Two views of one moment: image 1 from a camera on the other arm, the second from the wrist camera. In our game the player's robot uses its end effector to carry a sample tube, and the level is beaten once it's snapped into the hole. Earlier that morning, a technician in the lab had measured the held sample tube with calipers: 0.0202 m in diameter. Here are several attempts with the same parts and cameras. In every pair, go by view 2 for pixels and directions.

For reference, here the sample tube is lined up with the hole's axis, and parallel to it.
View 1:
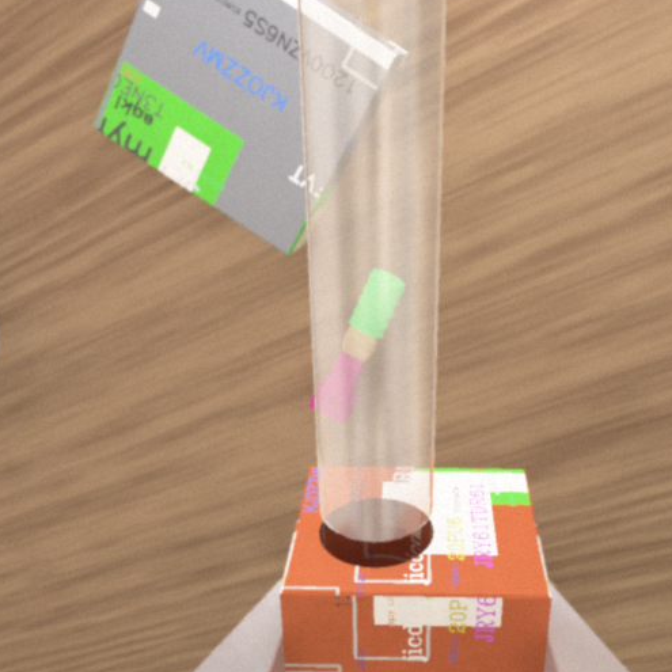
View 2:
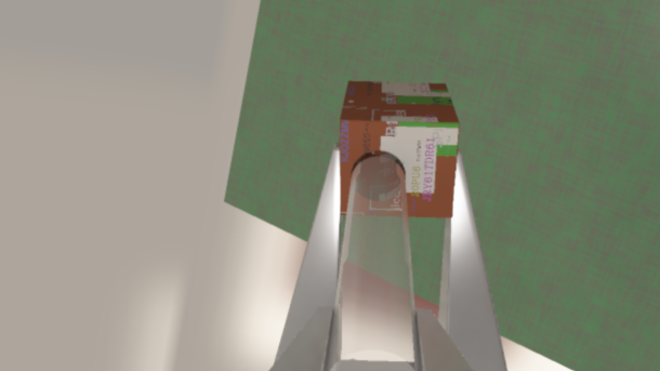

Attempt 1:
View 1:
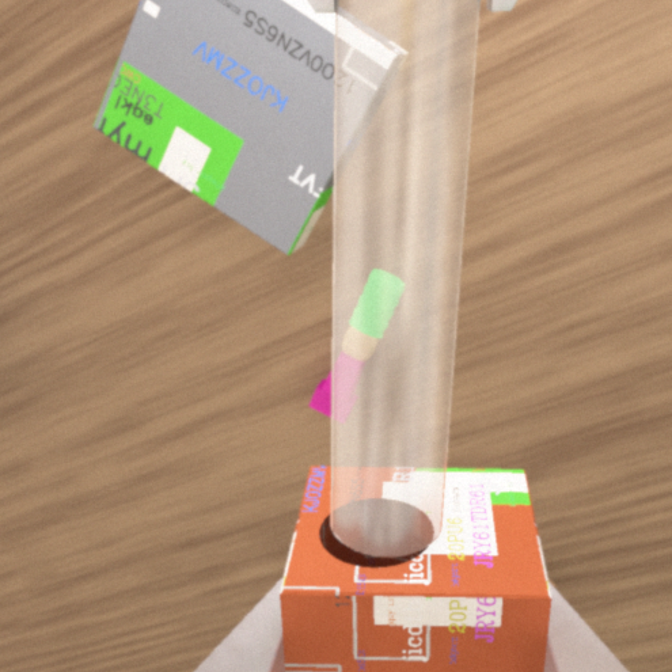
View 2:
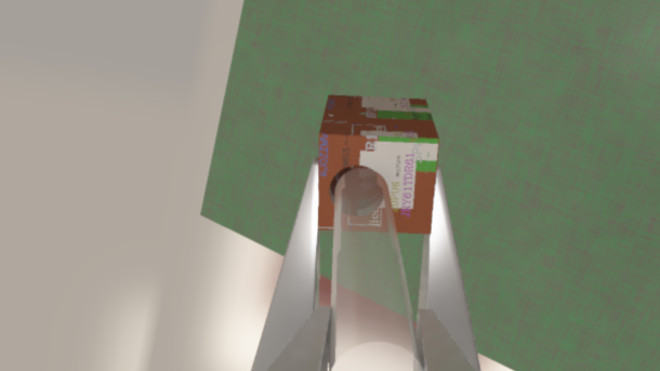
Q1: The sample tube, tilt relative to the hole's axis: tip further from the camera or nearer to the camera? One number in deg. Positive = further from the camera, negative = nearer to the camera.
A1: +2
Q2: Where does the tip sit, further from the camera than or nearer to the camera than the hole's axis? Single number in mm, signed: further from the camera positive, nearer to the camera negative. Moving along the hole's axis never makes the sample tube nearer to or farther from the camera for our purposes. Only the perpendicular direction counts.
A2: 0
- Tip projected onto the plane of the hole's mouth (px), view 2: (361, 191)
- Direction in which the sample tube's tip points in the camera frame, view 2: [-0.06, -0.28, 0.96]
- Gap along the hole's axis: 1 mm

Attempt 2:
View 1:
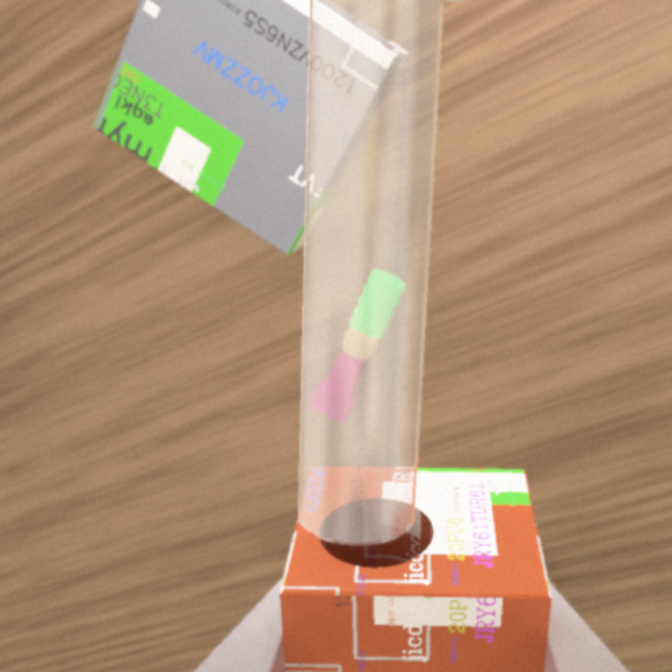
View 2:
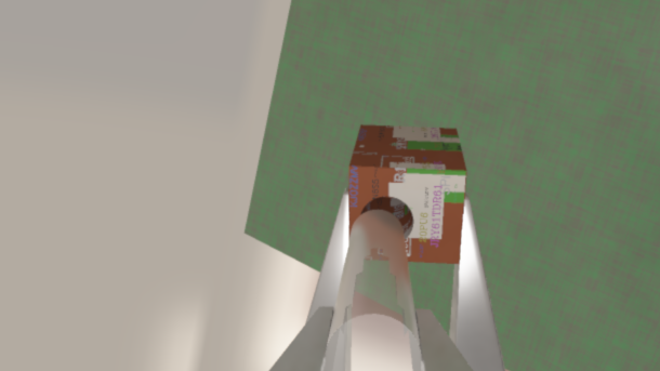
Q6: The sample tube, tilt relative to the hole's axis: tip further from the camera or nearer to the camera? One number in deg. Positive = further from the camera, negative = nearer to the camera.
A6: +12
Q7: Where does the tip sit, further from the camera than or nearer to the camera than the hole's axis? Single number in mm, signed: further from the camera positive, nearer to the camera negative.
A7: +4
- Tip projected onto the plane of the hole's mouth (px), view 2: (377, 230)
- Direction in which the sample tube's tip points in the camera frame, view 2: [0.00, -0.08, 1.00]
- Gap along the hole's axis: 5 mm

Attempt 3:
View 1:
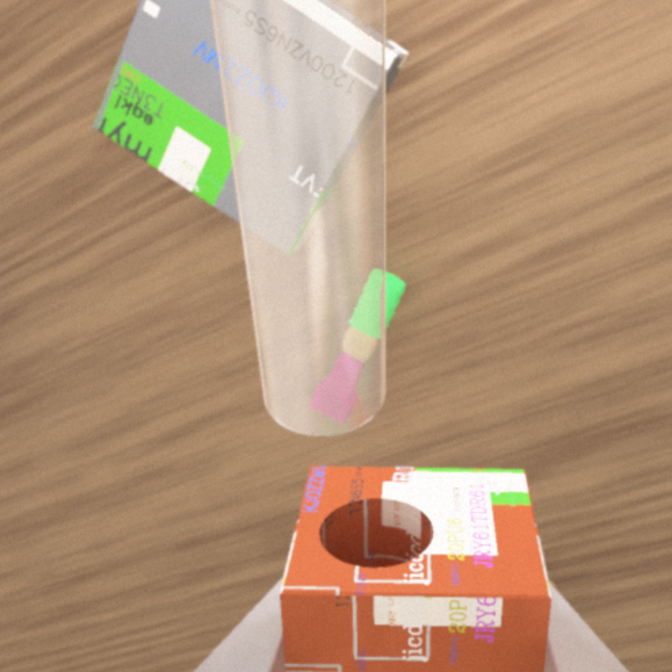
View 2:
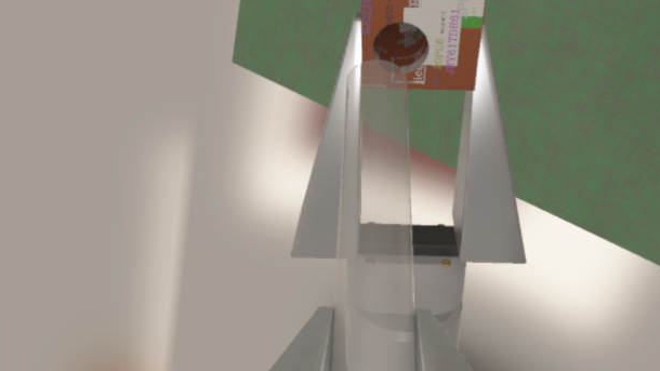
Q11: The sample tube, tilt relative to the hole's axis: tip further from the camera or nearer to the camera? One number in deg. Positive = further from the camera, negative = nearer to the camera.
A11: -16
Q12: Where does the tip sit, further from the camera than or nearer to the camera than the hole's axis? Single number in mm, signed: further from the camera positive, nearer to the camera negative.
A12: -1
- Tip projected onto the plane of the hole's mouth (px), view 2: (378, 47)
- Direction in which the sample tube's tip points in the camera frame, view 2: [0.00, -0.75, 0.67]
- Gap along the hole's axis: 27 mm
